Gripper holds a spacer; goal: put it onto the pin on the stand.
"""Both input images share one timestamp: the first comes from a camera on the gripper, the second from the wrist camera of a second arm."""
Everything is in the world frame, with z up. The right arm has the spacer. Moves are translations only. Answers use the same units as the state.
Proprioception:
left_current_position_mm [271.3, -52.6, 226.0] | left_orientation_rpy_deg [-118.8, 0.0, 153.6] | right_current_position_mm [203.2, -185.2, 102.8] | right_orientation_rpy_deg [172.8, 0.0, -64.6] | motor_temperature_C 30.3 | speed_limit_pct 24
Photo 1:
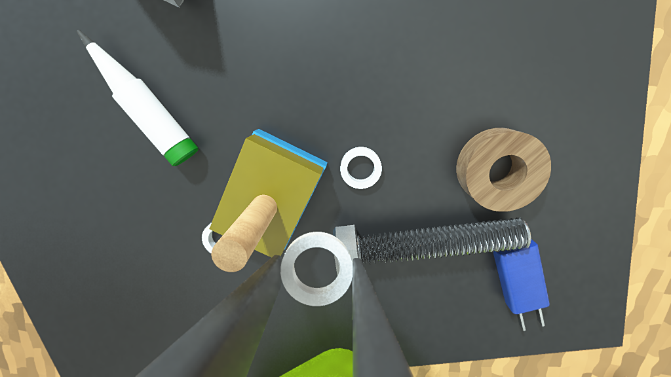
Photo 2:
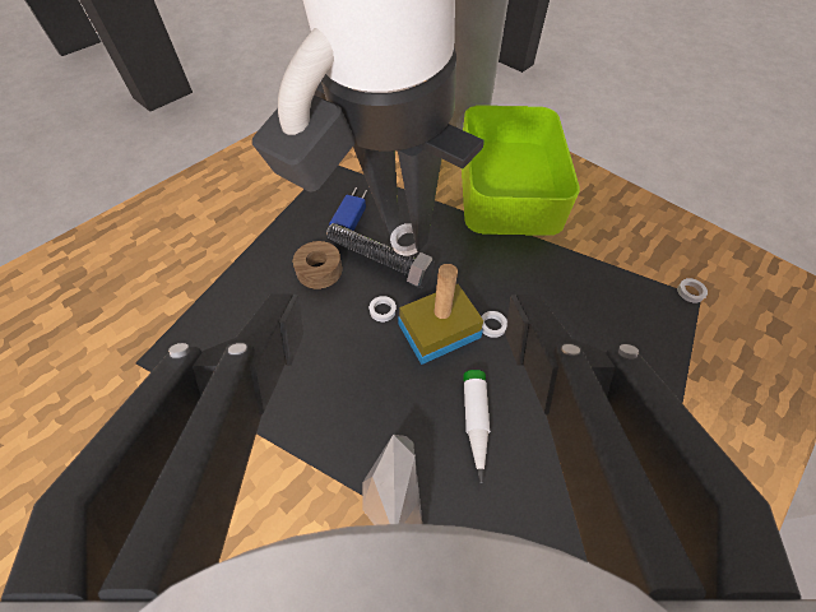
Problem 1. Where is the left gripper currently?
[271.3, -52.6, 226.0]
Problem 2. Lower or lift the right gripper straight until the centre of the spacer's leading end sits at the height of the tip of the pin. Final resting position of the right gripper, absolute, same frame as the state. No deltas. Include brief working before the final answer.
Now at [203.2, -185.2, 102.8]
Move by [0.0, 0.0, -10.7]
x: 203.2 + 0.0 = 203.2
y: -185.2 + 0.0 = -185.2
z: 102.8 - 10.7 = 92.1
So: [203.2, -185.2, 92.1]
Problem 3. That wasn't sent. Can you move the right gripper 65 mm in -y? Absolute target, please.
[203.2, -250.2, 102.8]
